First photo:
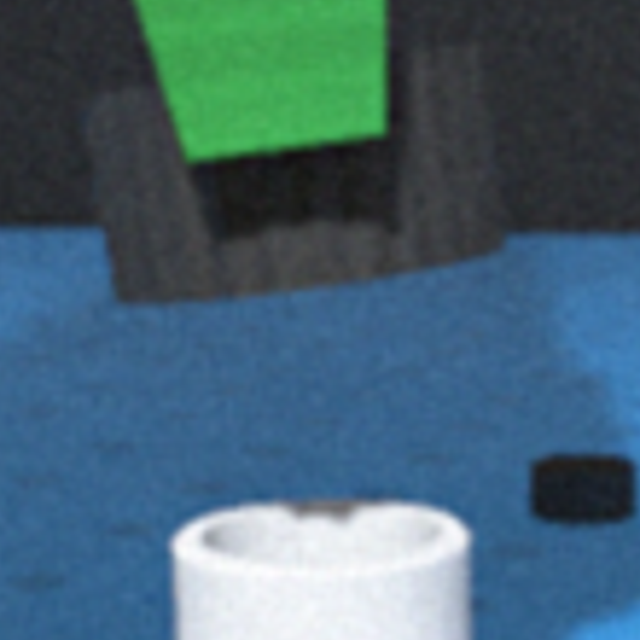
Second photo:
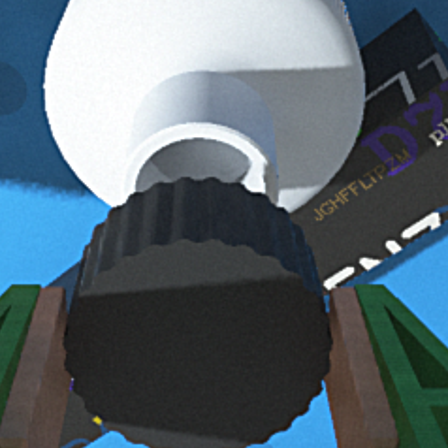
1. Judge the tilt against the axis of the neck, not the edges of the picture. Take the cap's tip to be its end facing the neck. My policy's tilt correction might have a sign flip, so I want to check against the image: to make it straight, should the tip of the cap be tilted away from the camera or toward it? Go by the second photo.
The tip should be tilted toward the camera.

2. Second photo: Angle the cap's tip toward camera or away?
toward

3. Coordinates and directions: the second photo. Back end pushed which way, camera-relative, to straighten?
Away from the camera.
